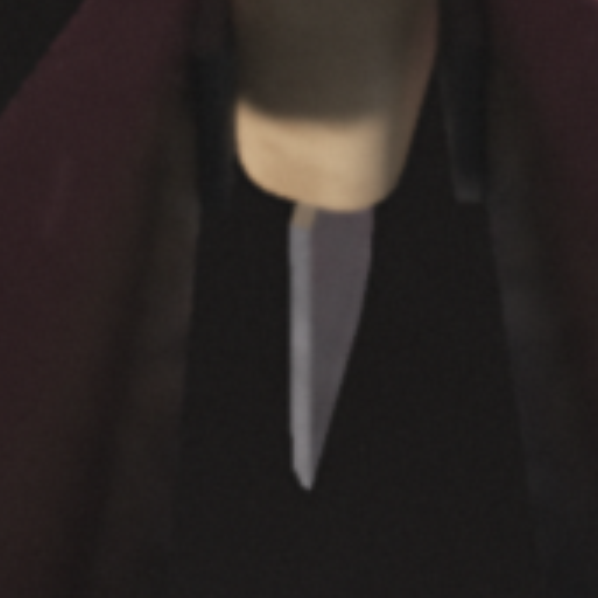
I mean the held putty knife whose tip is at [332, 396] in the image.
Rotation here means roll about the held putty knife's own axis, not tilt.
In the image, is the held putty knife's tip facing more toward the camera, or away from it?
Away
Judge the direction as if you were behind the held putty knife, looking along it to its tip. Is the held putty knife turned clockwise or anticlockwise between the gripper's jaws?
Clockwise
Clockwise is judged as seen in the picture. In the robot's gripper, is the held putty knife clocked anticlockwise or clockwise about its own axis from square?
Clockwise
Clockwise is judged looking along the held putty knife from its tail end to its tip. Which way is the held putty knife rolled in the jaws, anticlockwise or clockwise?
Clockwise
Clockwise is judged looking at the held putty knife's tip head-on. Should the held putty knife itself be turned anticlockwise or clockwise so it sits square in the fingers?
Clockwise
